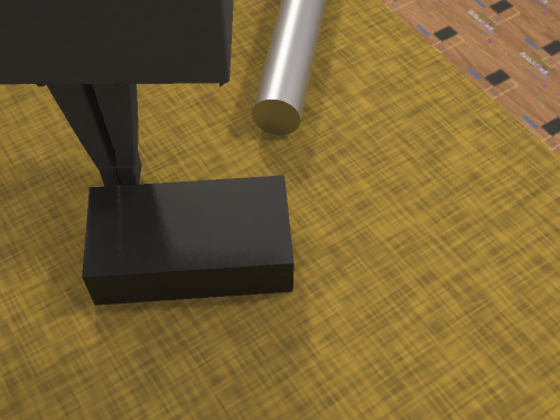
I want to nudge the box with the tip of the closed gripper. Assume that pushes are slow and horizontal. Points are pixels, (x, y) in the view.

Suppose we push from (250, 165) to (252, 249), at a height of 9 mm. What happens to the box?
It slides, and turns clockwise by about 35° (seen from above).
